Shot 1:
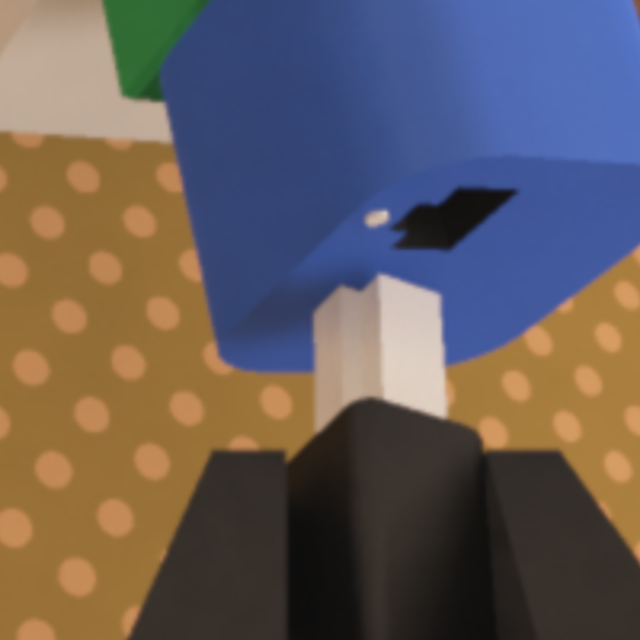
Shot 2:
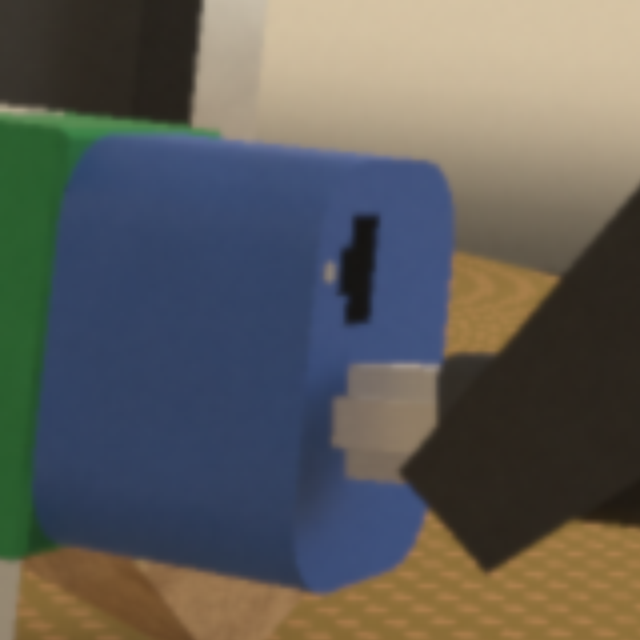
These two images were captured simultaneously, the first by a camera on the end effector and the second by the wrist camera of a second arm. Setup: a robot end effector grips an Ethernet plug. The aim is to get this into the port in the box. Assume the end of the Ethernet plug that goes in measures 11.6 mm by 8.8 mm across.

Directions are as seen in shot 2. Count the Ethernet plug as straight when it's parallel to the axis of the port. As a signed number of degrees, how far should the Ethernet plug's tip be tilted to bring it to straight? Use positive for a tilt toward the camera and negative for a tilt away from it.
+17°
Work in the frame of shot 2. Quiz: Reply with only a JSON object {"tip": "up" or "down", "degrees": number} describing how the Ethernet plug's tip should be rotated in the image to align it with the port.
{"tip": "up", "degrees": 4}
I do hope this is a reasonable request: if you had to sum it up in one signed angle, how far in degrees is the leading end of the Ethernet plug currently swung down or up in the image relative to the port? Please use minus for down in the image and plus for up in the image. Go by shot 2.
-4°
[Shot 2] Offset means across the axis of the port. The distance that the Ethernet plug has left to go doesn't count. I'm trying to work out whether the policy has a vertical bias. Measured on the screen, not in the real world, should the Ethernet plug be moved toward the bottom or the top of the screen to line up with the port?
Top
